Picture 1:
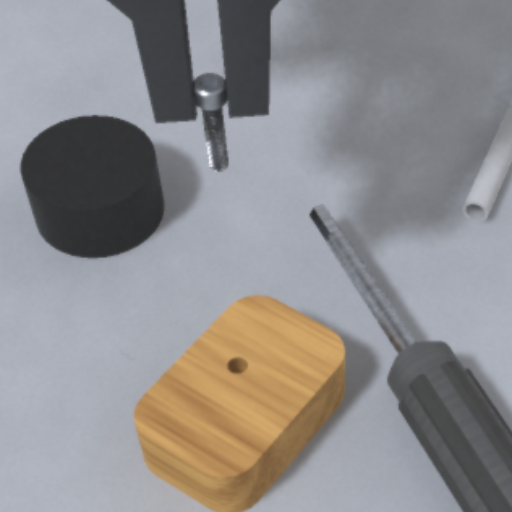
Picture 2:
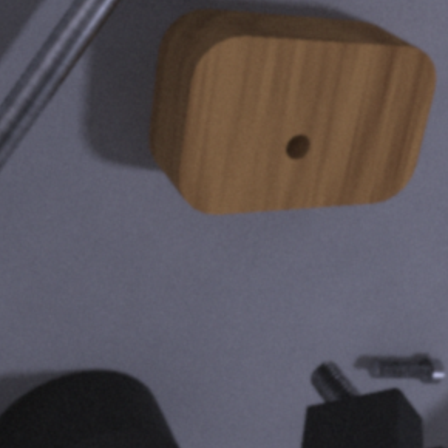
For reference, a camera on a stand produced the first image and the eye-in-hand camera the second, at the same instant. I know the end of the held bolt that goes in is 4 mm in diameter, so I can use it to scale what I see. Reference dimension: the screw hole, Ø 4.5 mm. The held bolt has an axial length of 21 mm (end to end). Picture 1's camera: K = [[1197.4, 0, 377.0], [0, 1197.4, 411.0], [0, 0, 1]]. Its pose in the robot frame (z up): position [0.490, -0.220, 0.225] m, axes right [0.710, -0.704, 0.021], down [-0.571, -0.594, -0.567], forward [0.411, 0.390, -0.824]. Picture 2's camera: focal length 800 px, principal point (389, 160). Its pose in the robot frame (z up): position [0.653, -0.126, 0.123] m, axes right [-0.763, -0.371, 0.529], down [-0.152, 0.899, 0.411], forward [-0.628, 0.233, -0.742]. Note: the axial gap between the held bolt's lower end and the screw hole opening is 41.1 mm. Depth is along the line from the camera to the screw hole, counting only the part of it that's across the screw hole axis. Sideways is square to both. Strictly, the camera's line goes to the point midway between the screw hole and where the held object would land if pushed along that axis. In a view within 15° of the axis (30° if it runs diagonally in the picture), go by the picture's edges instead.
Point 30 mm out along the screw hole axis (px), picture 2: (394, 233)
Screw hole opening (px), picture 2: (298, 147)
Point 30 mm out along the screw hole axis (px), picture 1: (226, 274)
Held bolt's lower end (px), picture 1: (218, 165)
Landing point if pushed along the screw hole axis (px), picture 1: (234, 298)
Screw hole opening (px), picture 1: (237, 365)
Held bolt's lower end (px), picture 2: (324, 373)
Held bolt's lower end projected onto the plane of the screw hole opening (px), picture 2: (204, 217)
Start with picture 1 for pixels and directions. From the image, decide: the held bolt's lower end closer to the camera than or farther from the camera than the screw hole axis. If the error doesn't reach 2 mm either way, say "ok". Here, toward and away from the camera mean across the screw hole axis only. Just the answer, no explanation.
Farther
